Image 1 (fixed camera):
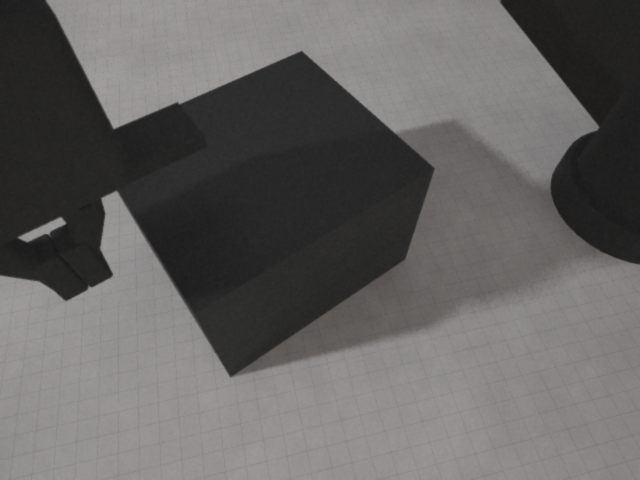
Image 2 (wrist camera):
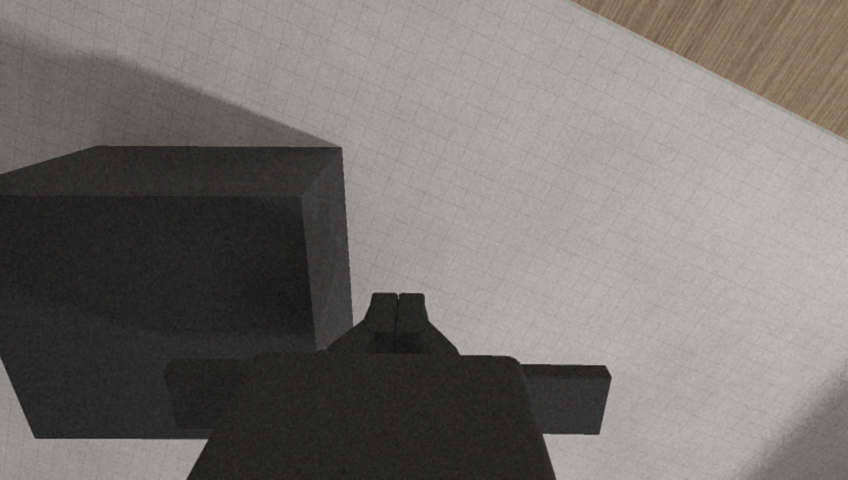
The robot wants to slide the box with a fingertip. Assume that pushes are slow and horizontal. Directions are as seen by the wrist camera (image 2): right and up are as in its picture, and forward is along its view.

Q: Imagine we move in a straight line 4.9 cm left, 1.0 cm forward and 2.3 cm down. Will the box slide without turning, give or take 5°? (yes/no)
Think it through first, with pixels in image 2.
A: The push goes from [398, 306] to [276, 359].
In image 2, it goes mostly left.
The center of mass is at [201, 280]. Projected to the push's height, it's at [177, 305].
The push's line passes below the center of mass.
Pushing left, below the center of mass, turns it clockwise.
Answer: no

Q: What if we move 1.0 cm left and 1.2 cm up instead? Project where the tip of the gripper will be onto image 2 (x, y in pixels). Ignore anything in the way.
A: [372, 274]

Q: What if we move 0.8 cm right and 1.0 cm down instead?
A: [419, 332]
